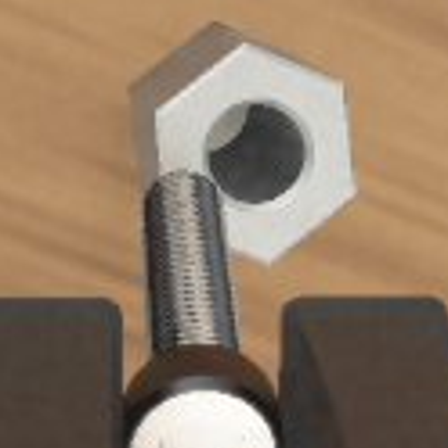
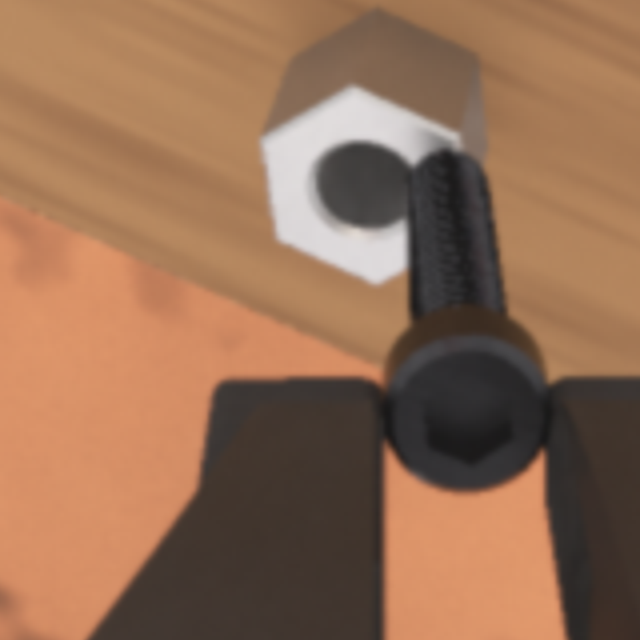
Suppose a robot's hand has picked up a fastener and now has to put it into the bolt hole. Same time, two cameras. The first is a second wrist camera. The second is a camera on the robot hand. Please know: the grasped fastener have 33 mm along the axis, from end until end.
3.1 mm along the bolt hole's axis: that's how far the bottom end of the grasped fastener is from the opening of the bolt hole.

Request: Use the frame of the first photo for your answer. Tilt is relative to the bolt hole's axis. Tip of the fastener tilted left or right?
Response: Right

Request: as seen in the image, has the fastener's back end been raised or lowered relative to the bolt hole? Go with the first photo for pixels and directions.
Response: it's been lowered.

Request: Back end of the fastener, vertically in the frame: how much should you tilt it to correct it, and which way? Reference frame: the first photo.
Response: 11.5°, up

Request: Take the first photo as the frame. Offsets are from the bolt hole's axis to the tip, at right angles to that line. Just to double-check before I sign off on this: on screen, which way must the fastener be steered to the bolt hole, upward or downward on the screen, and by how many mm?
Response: Upward, 3 mm

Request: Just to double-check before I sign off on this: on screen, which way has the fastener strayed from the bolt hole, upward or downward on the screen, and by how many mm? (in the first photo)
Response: Downward, 3 mm

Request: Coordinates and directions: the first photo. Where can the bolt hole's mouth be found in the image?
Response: (258, 155)

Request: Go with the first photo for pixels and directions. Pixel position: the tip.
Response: (182, 207)

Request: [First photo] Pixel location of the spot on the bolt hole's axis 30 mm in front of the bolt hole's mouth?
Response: (371, 257)

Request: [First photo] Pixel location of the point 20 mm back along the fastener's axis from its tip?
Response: (193, 344)

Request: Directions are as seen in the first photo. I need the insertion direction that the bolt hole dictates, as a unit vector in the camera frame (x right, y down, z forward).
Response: [-0.18, 0.02, 0.98]

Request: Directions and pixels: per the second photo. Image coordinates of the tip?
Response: (446, 187)

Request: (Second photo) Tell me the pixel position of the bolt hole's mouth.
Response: (364, 190)

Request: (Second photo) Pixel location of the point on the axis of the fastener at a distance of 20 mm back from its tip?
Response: (458, 314)

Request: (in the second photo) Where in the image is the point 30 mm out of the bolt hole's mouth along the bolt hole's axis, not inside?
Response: (284, 477)

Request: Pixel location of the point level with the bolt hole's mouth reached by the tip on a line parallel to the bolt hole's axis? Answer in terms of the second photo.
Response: (452, 163)

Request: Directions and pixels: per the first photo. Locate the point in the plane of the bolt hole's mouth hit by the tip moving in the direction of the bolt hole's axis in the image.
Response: (174, 198)

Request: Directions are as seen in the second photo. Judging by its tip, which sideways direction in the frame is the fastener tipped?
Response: Left

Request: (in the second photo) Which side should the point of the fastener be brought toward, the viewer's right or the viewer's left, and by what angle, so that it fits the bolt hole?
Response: The viewer's right, 6.1°
